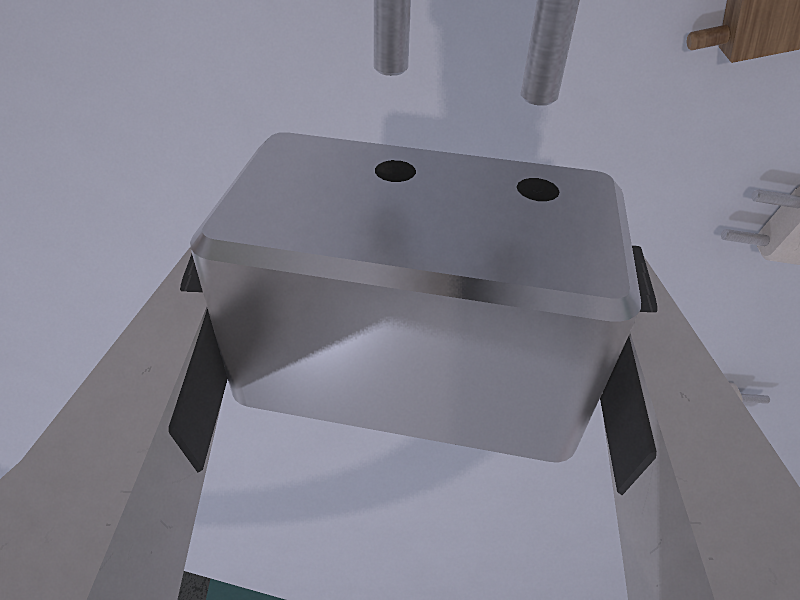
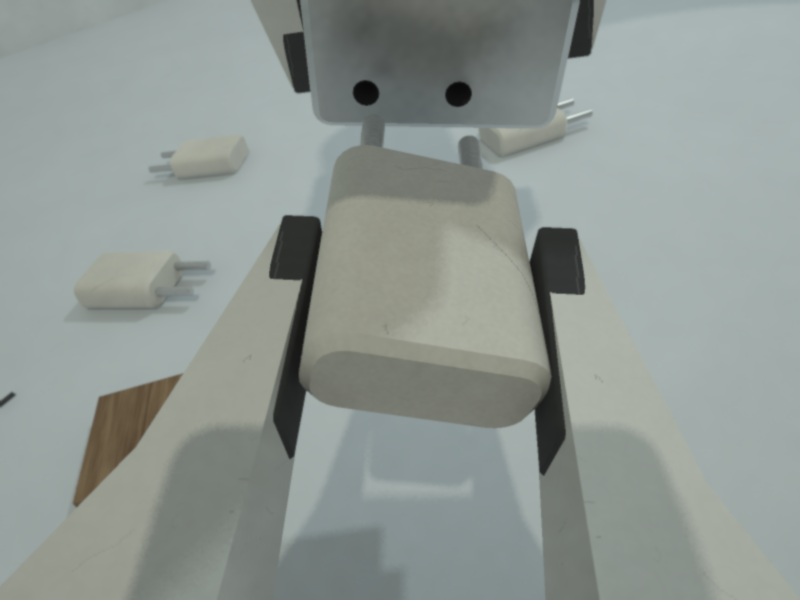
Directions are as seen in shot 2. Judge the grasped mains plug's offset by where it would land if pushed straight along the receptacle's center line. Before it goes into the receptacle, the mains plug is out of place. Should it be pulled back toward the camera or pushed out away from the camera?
Pulled back
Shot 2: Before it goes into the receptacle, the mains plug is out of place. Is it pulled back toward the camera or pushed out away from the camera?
Pushed out
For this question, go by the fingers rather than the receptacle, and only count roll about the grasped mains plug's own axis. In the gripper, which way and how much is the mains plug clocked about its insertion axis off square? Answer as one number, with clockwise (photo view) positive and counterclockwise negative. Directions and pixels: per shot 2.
13°
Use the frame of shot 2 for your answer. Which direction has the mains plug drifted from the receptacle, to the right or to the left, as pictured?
It has drifted to the right.
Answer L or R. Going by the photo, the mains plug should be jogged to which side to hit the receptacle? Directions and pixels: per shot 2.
L
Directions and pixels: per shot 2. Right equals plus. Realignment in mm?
-2 mm
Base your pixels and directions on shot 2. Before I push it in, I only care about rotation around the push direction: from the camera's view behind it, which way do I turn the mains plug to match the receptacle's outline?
Counterclockwise
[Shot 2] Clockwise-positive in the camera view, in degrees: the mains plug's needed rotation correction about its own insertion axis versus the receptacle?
-13°
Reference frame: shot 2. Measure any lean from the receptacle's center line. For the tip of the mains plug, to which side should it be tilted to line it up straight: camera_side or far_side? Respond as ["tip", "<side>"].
["tip", "far_side"]
